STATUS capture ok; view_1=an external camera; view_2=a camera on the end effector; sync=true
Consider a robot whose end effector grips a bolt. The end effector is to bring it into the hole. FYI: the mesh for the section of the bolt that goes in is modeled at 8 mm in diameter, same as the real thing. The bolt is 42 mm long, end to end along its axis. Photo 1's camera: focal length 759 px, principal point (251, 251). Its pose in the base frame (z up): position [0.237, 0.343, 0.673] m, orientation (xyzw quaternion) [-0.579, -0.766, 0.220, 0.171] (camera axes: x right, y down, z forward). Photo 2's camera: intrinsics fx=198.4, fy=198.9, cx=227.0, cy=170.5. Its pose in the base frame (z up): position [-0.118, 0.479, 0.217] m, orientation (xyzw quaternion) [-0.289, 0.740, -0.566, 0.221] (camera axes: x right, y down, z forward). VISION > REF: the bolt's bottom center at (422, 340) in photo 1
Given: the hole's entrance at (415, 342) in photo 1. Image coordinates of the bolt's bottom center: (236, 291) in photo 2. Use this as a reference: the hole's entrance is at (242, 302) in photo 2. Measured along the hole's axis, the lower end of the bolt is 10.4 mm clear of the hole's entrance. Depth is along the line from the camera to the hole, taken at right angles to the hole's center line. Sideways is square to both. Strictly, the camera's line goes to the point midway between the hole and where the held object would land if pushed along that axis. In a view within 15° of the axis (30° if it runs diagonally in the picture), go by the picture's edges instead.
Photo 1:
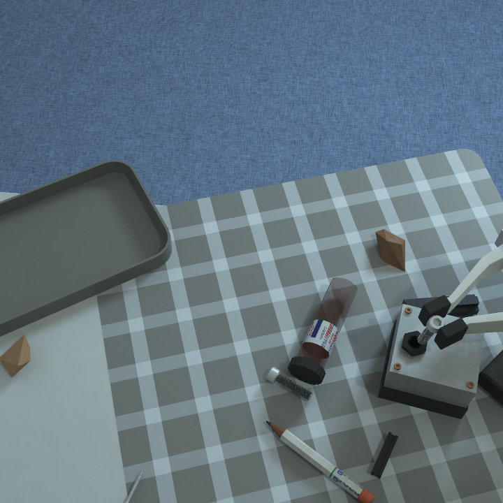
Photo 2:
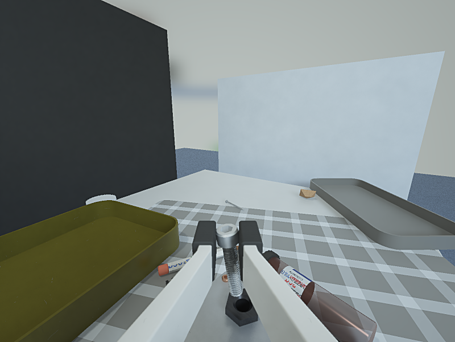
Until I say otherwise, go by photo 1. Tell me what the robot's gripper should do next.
Tilt the bolt's top 7 degrees to the left and 4 degrees away from the viewer, pivoting on its bottom. Move the bolt 4.3 mm to the left and 1.1 mm away from the viewer. Then slide it straight in.
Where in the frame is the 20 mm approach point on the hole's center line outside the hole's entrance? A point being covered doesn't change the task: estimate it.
(419, 331)
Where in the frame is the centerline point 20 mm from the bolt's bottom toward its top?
(429, 331)
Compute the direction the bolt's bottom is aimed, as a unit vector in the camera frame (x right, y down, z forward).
[-0.07, 0.43, 0.90]
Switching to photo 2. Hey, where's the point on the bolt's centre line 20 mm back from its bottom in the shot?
(231, 262)
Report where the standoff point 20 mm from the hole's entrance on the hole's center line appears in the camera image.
(243, 275)
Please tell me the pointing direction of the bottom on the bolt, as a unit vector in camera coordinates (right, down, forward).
[0.14, 0.95, 0.26]
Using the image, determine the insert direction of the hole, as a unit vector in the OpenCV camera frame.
[0.00, 0.97, 0.26]
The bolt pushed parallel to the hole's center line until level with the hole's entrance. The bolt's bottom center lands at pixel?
(236, 305)
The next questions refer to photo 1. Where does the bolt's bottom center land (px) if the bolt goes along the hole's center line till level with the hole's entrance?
(419, 345)
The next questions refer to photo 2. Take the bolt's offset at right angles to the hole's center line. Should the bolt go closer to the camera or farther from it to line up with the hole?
Farther
